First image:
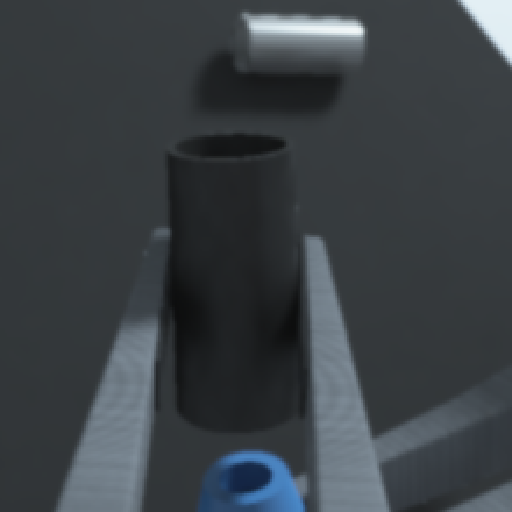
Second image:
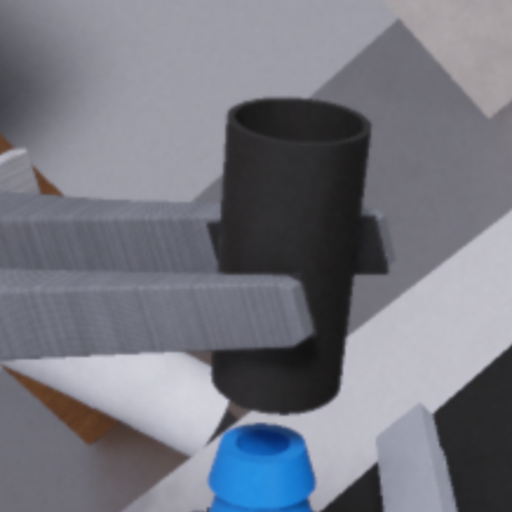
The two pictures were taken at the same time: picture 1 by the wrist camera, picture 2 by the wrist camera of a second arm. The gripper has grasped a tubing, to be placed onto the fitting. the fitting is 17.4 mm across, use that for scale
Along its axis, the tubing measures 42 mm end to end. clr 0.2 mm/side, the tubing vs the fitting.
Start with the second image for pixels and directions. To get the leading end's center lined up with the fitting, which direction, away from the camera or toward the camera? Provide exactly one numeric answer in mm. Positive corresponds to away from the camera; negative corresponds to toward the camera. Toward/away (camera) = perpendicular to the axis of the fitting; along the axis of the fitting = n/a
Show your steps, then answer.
The second image: leading end at (275, 380), fitting at (263, 442)
The first image: leading end at (239, 404), fitting at (245, 477)
Let g be the gap along the axis, d the offset away from the second image's camera, and s the offset to the right in the second image
s ≈ 1.7 mm
In the second image it looks 9.5 mm out along the axis: 0.88 g + 0.47 d = 9.5
In the first image it looks 0.2 mm across the axis (right is positive): -0.89 d - 0.46 s = 0.2
Solving: g = 11.4 mm, d = -1.1 mm
So: 1.1
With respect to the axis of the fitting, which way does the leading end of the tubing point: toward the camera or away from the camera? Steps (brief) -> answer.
If it were straight, the tubing would be seen about 65° from end-on
It's seen about 59° from end-on
Its rear end leans 65 - 59 = 6° toward the camera, so its leading end points away from the camera
So: Away
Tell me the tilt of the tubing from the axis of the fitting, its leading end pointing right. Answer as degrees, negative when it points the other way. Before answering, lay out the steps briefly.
Leading end at (275, 380)
30 mm back along its center line: (292, 199)
If it were straight, that would be at (281, 191)
The difference has a component of 10.6 px right
At about 6.97 px/mm, that's 10.6 / 6.97 = 1.5 mm
Its rear end leans asin(1.5 / 30) = 3° that way, so its leading end points left
So: -3
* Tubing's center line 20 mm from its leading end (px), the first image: (234, 282)
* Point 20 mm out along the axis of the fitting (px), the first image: (232, 361)
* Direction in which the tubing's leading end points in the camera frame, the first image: [0.03, 1.00, 0.08]
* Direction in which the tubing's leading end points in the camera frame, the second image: [-0.07, 0.89, 0.44]
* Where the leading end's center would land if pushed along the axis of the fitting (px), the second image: (273, 446)
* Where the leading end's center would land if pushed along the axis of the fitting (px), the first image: (246, 469)
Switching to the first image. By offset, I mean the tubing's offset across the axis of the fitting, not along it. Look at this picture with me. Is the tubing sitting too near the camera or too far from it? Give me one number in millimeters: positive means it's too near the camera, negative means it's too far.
-2.0 mm
